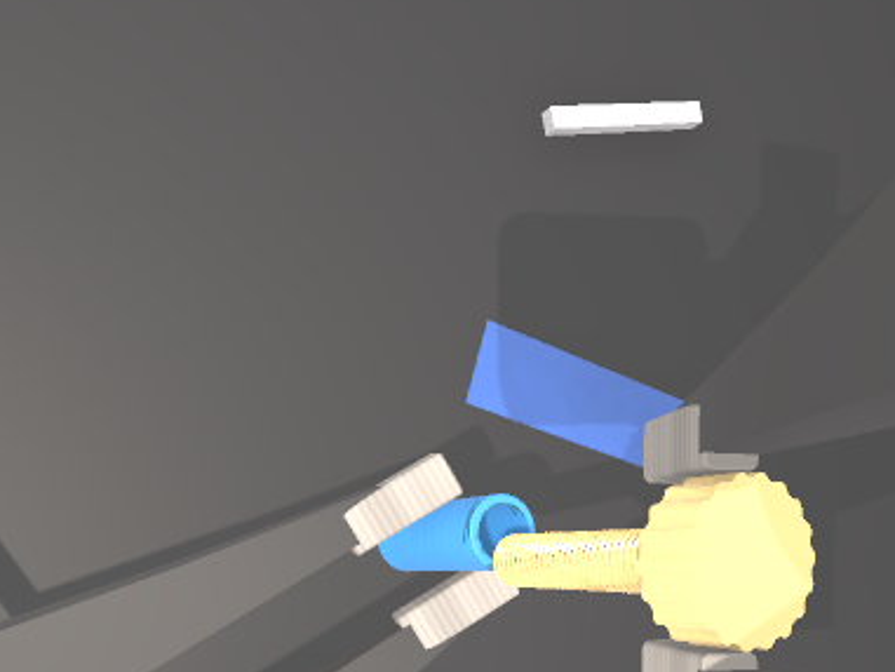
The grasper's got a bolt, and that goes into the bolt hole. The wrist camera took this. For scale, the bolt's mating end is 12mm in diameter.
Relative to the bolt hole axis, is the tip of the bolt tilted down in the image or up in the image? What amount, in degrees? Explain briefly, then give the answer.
Tip at (515, 560)
50 mm back along its center line: (662, 561)
If it were straight, that would be at (668, 556)
The difference has a component of 4.0 px down in the image
At about 5.61 px/mm, that's 4.0 / 5.61 = 0.7 mm
Its back end leans asin(0.7 / 50) = 1° that way, so its tip points up in the image
So: 1° up

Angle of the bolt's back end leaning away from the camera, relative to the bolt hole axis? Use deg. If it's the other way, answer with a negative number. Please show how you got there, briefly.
If it were straight, the bolt would be seen about 33° from end-on
It's seen about 31° from end-on
Its back end leans 33 - 31 = 2° toward the camera, so its tip points away from the camera
So: -2

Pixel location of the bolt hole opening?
(504, 532)

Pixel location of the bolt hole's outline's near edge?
(478, 533)

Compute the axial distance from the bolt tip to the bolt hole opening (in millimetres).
4.8

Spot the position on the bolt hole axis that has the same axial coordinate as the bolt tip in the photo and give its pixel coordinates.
(516, 531)

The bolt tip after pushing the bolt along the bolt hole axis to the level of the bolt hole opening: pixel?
(503, 560)

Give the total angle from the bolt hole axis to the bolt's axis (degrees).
2
